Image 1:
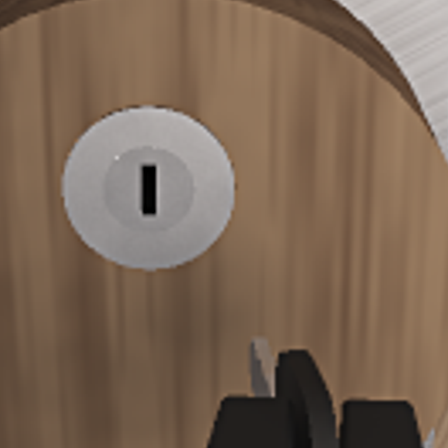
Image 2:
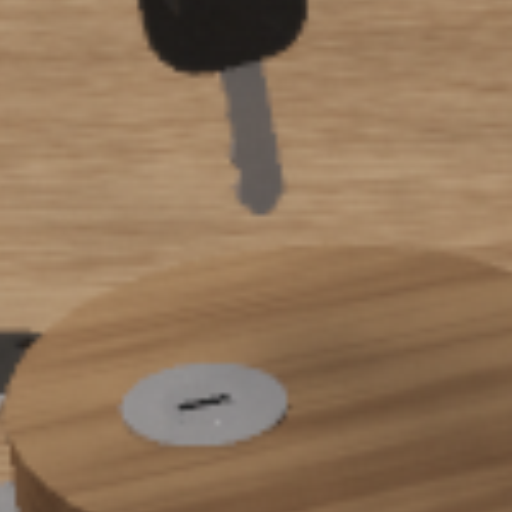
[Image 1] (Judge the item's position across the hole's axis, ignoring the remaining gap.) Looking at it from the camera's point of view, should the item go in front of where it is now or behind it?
front
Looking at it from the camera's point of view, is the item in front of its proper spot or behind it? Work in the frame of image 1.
behind
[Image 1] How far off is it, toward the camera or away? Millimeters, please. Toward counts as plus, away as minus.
-16 mm
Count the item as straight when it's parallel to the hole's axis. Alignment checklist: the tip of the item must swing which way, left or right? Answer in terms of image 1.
right
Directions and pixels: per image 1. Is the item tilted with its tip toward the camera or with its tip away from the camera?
It's tilted 5° with its tip away from the camera.
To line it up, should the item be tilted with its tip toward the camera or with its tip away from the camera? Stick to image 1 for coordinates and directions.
Tilt it 5° with its tip toward the camera.
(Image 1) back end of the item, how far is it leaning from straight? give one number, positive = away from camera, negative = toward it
-5°
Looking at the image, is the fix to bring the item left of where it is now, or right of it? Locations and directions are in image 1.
The fix is to bring it left.
